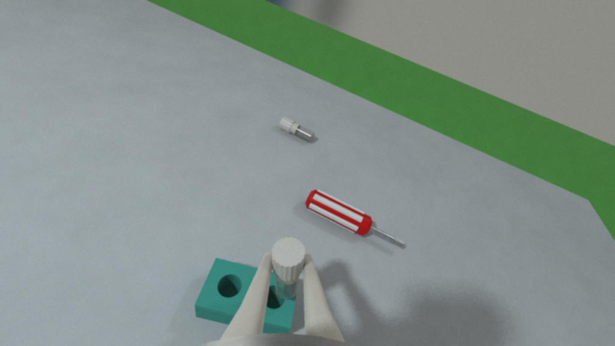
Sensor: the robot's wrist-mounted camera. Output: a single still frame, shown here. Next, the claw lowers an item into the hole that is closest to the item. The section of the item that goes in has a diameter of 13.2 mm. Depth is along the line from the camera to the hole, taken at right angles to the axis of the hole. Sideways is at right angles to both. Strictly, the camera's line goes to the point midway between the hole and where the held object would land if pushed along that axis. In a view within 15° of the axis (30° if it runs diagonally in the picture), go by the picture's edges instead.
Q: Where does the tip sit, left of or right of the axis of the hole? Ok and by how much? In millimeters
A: 5 mm right
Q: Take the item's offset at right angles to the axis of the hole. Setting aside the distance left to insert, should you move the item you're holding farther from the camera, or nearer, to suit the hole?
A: Nearer
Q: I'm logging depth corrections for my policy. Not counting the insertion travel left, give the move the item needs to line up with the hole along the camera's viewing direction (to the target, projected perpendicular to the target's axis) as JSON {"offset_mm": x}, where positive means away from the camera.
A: {"offset_mm": -3}
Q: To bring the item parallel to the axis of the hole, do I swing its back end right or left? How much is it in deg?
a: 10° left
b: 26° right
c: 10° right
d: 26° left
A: c
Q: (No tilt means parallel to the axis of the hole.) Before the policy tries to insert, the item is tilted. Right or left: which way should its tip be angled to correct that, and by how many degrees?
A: Left, 10 degrees
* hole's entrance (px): (273, 296)
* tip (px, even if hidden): (286, 289)
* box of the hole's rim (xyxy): [262, 285, 285, 308]
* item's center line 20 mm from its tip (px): (287, 273)
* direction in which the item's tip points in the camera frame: [-0.08, 0.73, 0.68]
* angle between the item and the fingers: 62°
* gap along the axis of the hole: 9 mm
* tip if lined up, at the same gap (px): (276, 290)
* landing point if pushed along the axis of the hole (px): (283, 295)
